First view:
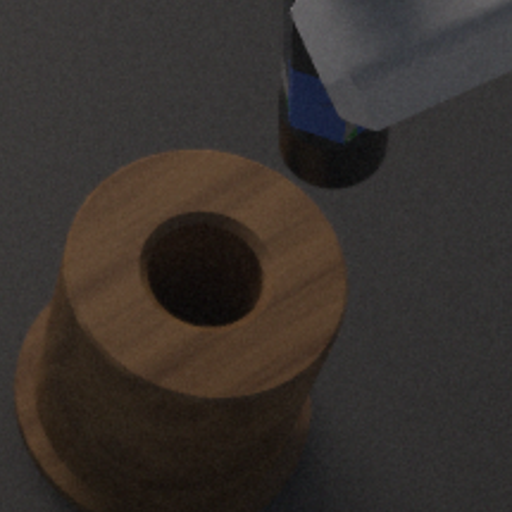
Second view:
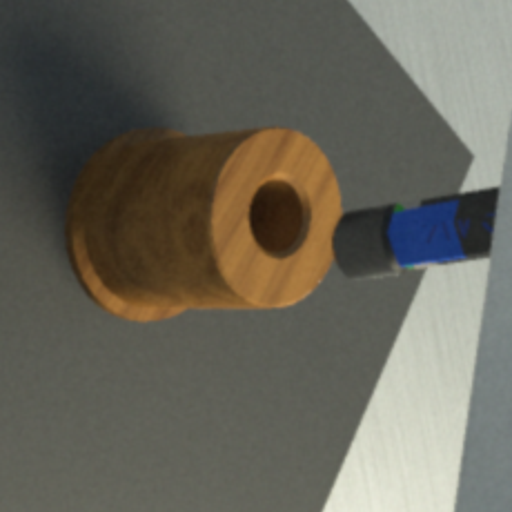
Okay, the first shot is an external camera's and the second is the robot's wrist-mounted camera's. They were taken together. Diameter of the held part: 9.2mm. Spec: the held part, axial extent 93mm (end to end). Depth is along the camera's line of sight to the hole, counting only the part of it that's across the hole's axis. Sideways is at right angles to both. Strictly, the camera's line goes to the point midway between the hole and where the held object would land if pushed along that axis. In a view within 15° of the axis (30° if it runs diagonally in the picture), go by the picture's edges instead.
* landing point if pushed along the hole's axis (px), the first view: (288, 250)
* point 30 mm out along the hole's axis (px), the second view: (439, 206)
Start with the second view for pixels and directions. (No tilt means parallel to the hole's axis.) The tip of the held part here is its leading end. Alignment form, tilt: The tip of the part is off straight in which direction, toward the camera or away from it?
The tip is off straight by 9° toward the camera.
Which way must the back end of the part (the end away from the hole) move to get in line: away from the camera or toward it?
Toward it
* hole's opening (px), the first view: (206, 270)
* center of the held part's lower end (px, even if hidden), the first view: (332, 146)
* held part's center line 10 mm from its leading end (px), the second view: (411, 235)
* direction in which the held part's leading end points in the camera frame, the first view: [0.17, 0.44, 0.88]
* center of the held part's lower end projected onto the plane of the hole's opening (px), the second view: (246, 250)
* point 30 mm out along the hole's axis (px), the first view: (266, 104)
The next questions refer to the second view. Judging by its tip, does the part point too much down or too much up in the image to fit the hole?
down
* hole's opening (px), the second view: (280, 215)
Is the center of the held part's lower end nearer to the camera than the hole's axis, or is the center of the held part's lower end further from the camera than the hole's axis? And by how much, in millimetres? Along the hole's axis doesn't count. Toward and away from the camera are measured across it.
6.6 mm nearer
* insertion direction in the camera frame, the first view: [-0.02, 0.49, 0.87]
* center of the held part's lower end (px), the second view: (347, 246)
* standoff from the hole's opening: 19.4 mm
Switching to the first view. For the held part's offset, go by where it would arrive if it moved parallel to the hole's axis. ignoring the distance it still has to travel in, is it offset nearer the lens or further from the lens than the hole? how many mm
further from the lens, 5.2 mm
